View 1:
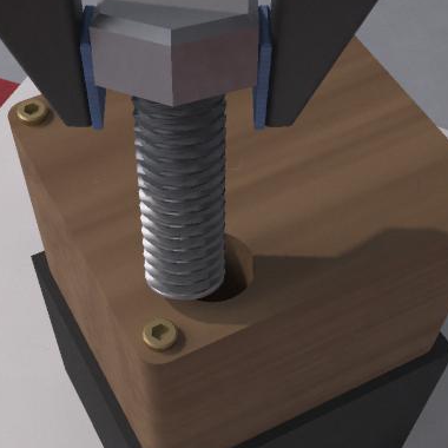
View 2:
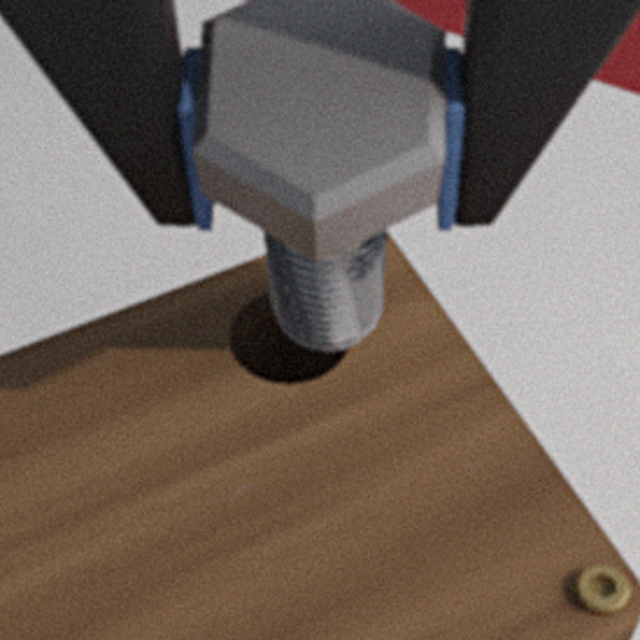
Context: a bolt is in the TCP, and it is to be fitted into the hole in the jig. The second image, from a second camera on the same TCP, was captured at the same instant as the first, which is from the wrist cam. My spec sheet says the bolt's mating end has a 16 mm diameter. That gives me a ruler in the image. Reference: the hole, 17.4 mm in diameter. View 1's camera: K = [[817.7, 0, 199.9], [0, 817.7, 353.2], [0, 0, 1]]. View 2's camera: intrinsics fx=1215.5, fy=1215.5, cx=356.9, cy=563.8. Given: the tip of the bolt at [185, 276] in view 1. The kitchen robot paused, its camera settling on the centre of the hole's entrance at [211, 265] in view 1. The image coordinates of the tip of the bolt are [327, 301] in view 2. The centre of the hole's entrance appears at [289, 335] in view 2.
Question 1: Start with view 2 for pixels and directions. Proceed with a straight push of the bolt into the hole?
Not yet. Swing the bolt's top 18 degrees away from the camera, pivoting on its tip. Shift the bolt 5.5 mm left and 4.0 mm towards the camera. Then slide it straight in.
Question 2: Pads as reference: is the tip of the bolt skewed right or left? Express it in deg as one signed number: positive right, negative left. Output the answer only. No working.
-1
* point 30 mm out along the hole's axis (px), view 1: [213, 161]
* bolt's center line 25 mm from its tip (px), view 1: [181, 162]
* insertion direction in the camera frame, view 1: [0.00, 0.49, 0.87]
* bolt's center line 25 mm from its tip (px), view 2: [324, 216]
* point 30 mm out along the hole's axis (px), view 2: [277, 172]
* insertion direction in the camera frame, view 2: [0.00, 0.49, 0.87]
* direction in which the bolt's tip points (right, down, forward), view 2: [-0.01, 0.20, 0.98]
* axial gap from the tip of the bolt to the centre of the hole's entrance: 2.4 mm
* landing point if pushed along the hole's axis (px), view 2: [327, 312]
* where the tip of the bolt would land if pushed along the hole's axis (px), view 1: [185, 283]
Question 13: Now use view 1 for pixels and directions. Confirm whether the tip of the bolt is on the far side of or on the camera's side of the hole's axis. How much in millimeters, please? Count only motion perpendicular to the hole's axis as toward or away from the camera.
4.3 mm to the camera's side
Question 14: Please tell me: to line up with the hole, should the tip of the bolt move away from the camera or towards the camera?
away
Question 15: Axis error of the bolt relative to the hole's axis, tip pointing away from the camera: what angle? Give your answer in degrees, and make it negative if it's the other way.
-18
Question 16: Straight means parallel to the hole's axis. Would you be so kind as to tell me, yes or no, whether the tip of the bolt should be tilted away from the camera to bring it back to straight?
Yes
